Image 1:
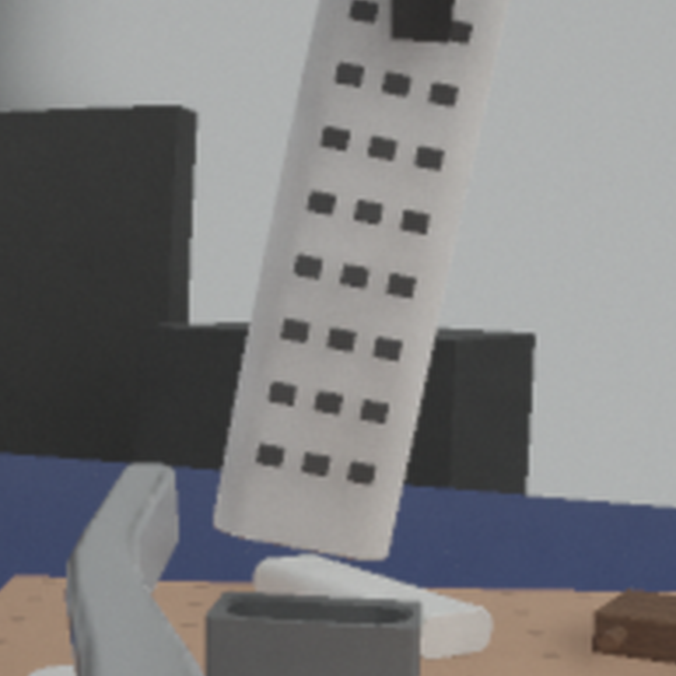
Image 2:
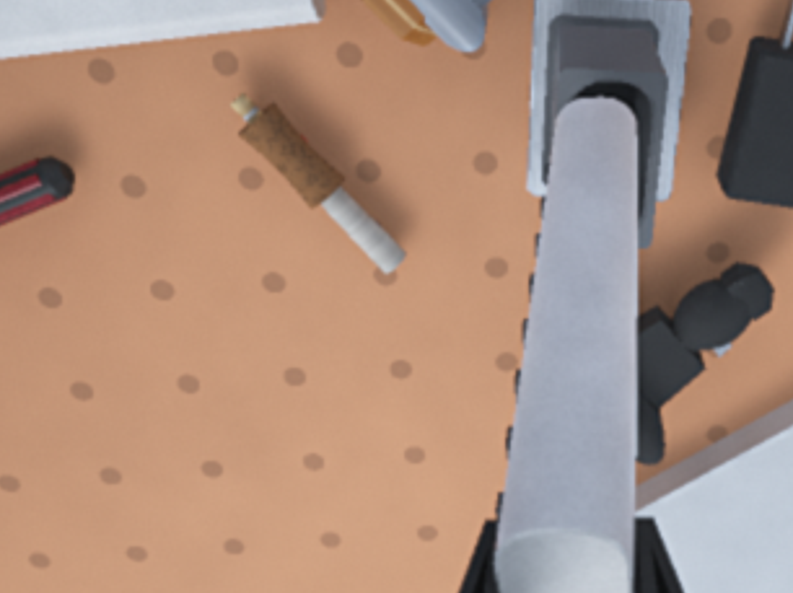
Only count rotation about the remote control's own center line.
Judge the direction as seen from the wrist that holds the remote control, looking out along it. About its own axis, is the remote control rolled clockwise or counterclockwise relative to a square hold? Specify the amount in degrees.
counterclockwise, 2°
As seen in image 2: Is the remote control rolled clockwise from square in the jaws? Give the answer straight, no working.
no
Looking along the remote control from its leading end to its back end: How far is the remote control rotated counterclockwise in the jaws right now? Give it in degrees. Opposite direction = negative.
-2
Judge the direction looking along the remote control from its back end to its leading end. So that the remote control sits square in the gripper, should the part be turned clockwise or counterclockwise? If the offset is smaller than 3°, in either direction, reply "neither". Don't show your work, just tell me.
neither
